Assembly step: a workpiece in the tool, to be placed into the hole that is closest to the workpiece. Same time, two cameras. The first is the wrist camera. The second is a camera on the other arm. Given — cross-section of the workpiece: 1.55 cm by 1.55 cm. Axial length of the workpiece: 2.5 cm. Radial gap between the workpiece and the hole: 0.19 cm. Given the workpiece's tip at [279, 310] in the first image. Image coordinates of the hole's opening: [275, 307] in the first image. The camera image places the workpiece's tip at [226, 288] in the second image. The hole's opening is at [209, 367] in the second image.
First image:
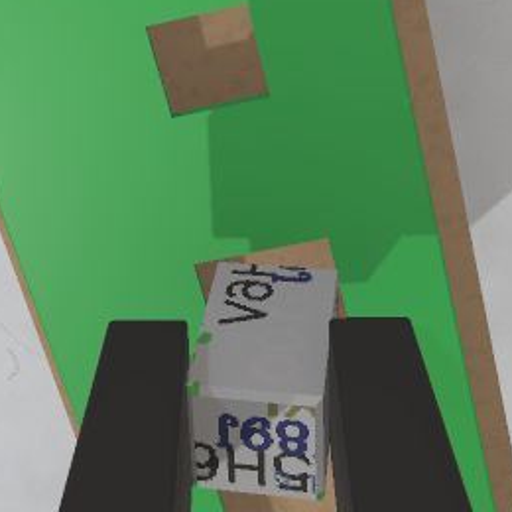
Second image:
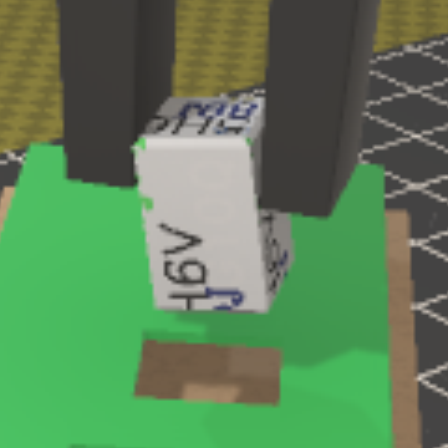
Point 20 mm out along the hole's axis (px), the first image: [279, 401]
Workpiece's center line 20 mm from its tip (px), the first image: [260, 417]
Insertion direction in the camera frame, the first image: [0.06, -0.37, 0.93]
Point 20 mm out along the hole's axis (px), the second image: [215, 232]
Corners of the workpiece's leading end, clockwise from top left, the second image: [191, 264], [287, 266], [263, 313], [164, 310]
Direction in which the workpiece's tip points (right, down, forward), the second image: [0.10, 0.84, 0.53]
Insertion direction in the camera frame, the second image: [-0.05, 0.85, 0.52]
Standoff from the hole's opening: 9 mm
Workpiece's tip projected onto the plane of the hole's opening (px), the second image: [223, 347]
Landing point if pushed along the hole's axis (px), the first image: [277, 271]
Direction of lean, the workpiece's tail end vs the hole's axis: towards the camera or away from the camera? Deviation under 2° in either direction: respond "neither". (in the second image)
neither
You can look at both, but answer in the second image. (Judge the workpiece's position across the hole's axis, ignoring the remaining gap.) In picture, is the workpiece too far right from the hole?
Yes
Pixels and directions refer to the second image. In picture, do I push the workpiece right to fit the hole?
No
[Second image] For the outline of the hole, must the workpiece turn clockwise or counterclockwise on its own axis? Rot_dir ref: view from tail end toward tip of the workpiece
Counterclockwise
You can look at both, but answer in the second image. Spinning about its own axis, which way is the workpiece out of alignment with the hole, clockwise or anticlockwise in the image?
It's out clockwise.
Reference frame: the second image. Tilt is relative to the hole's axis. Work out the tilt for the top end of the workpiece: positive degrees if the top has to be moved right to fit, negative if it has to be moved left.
+9°
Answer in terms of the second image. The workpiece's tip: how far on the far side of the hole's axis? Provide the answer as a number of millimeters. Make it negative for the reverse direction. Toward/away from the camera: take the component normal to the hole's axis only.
6
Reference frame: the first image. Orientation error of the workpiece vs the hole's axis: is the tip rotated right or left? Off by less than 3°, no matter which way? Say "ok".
Right
